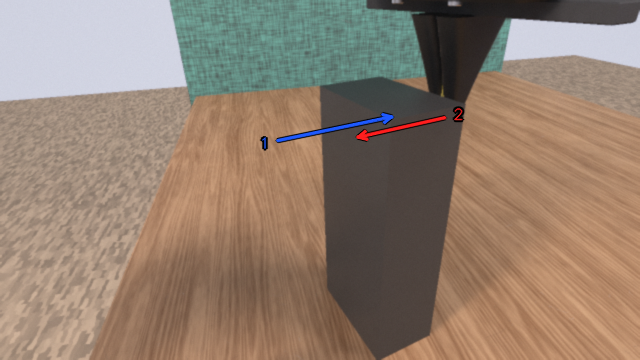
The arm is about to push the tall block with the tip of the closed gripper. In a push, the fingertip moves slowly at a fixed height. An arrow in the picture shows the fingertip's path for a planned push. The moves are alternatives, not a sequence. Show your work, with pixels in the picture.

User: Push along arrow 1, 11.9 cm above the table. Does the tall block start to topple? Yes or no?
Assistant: Center of mass: (378, 220)
Path: (277, 140) to (391, 116)
The push is 11.9 cm up, and the edge of the base is 1.7 cm past the center of mass.
Tipping takes table friction over about 0.1, and most tables have more.
Answer: Yes

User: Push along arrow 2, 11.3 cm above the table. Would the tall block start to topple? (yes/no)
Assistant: Center of mass: (378, 220)
Path: (444, 117) to (358, 137)
The push is 11.3 cm up, and the edge of the base is 1.7 cm past the center of mass.
Tipping takes table friction over about 0.2, and most tables have more.
Answer: yes
